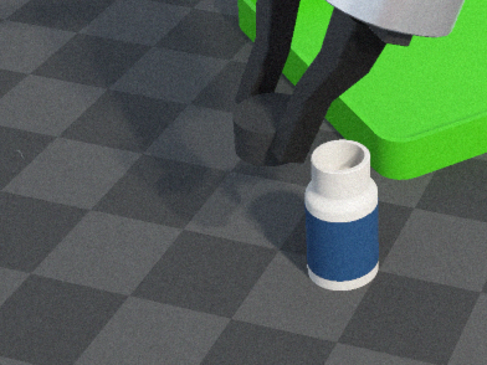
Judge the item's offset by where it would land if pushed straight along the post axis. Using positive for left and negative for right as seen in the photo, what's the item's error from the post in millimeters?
+22 mm

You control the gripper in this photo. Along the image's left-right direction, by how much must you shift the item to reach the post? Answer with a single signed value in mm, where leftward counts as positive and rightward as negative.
-22 mm
